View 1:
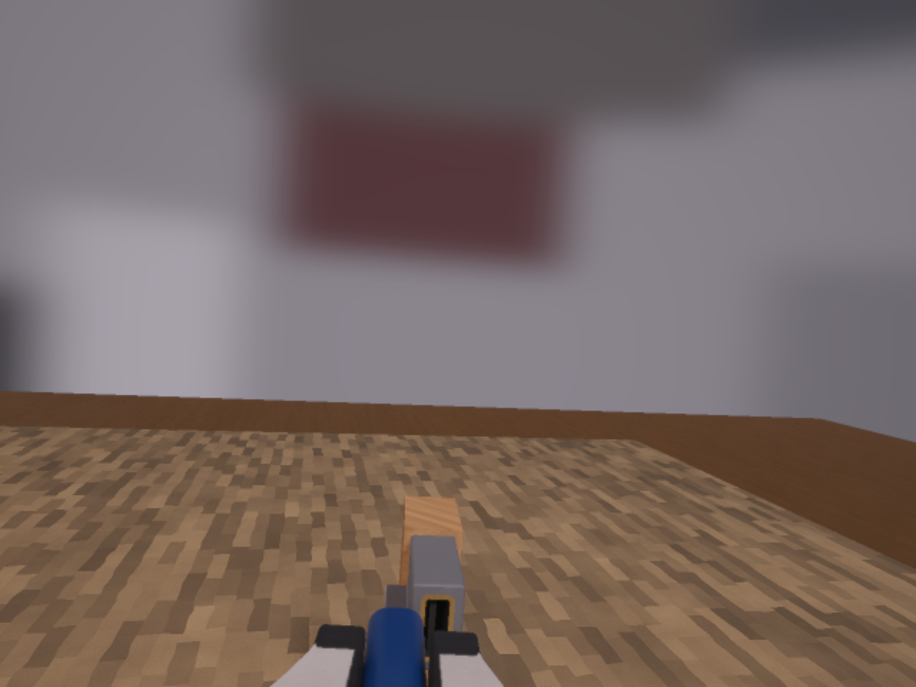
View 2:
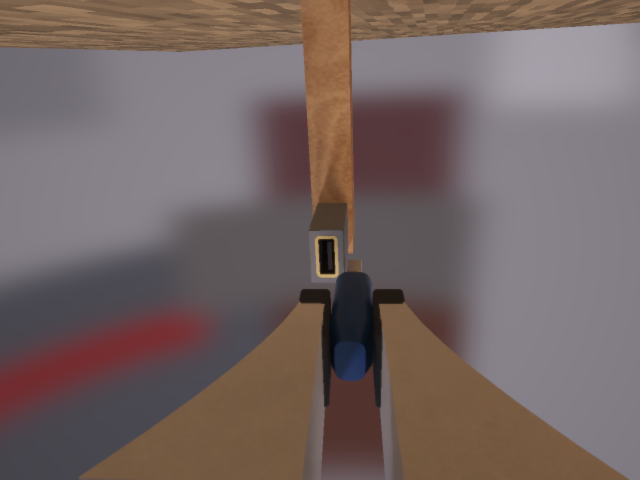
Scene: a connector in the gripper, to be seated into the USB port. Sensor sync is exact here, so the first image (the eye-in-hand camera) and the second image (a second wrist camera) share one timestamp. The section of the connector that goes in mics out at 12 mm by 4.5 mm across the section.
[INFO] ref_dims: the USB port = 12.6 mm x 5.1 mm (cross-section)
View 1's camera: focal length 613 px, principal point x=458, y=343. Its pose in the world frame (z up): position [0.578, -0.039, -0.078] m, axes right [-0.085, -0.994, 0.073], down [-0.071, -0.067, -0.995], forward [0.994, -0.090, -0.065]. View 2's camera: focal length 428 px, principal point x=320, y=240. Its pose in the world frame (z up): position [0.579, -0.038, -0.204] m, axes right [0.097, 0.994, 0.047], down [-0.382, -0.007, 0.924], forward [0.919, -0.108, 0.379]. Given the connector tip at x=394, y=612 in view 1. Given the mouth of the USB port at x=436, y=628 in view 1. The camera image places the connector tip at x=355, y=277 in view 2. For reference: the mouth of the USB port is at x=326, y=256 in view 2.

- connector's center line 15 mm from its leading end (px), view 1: x=393, y=656
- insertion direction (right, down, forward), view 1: [-0.08, -0.07, 0.99]
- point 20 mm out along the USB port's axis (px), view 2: x=320, y=287
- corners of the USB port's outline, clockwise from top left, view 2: x=317, y=238, x=334, y=238, x=335, y=274, x=319, y=274
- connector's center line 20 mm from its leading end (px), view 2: x=353, y=309
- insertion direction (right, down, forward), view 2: [0.10, -0.38, 0.92]
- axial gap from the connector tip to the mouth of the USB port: 3.9 mm
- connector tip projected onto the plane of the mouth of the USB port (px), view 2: x=355, y=271
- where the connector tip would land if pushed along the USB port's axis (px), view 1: x=395, y=603

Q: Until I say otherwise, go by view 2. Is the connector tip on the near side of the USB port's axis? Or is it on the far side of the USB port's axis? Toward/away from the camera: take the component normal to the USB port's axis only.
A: far side

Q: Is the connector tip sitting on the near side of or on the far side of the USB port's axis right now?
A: far side

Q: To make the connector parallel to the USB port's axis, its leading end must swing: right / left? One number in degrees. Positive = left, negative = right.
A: 0

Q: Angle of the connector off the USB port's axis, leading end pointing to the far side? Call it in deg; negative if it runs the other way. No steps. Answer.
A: 1

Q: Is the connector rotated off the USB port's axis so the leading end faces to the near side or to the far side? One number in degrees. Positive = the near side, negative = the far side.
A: -1

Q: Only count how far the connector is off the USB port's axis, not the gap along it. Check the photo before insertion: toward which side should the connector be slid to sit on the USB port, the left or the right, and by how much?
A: The left, 9.6 mm

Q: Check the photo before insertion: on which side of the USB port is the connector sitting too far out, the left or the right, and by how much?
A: The right, 9.6 mm
